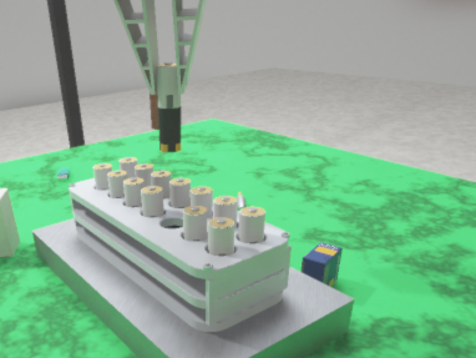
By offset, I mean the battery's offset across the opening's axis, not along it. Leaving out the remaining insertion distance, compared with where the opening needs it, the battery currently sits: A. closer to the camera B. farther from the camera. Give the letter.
B
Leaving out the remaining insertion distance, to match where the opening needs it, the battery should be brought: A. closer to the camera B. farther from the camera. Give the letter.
A
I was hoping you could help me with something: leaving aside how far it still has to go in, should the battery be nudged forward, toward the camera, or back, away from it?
forward
